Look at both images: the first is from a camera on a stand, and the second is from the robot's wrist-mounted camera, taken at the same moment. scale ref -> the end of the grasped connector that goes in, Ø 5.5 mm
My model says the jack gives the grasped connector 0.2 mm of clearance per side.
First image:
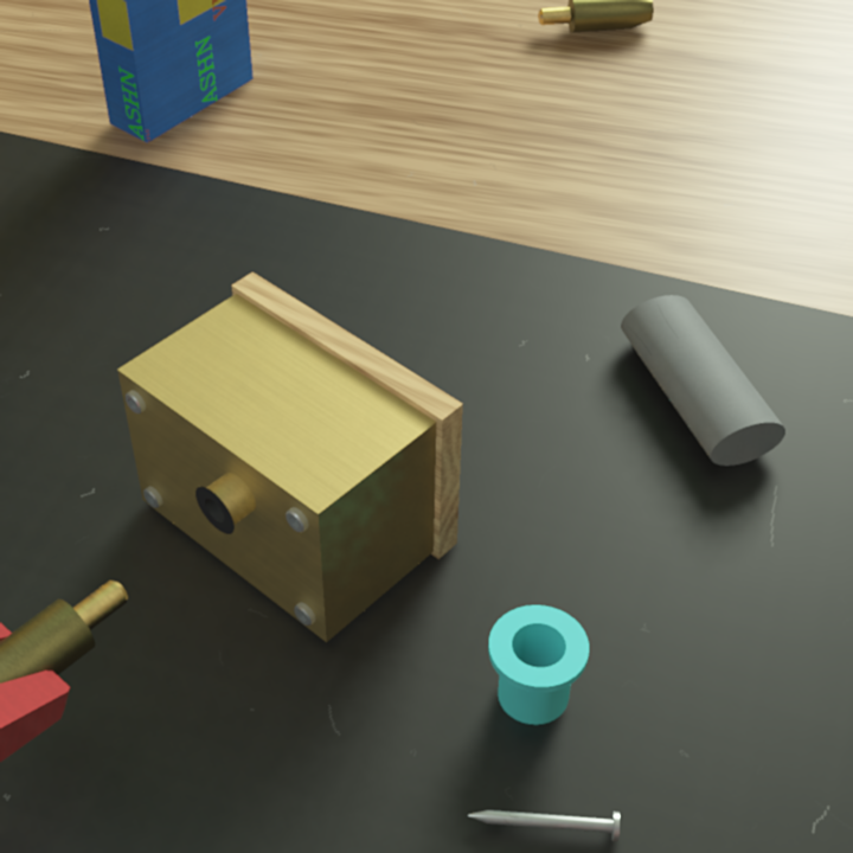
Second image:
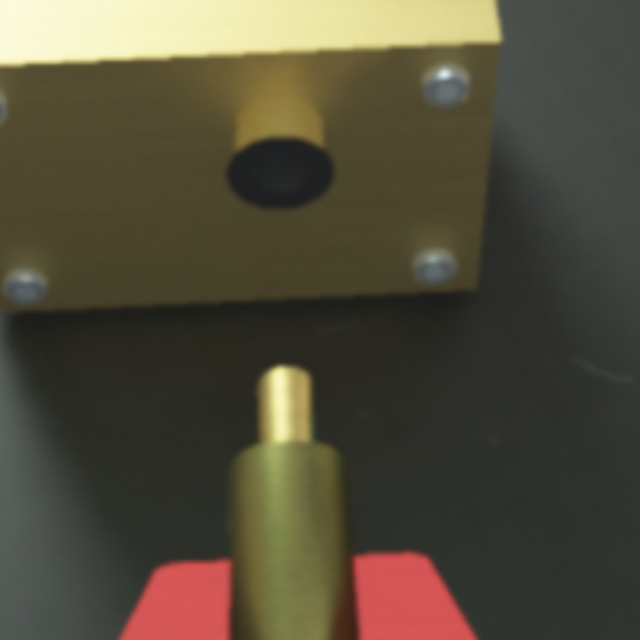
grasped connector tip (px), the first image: [120, 589]
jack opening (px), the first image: [214, 510]
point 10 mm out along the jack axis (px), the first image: [177, 538]
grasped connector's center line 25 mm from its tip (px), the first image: [15, 668]
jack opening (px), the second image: [280, 173]
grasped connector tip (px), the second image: [285, 378]
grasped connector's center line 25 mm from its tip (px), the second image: [293, 602]
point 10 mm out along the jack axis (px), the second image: [284, 245]
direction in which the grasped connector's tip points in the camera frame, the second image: [-0.05, -0.83, 0.55]
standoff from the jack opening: 24.5 mm
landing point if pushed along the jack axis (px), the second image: [276, 195]
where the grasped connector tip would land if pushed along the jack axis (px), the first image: [214, 520]
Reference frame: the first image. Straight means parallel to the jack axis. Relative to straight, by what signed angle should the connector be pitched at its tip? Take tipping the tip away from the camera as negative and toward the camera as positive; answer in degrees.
-2°
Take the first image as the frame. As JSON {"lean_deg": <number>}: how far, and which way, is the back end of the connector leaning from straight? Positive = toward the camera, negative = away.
{"lean_deg": -2}
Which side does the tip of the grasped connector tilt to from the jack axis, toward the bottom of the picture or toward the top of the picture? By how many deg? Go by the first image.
0 degrees
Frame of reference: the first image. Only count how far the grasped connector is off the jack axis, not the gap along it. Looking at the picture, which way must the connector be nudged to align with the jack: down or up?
Up
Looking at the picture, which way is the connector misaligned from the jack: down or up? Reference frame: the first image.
Down
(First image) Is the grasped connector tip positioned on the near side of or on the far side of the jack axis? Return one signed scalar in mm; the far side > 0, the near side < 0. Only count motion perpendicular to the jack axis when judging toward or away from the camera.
3.1
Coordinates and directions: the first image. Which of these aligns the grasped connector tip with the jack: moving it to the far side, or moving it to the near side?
near side
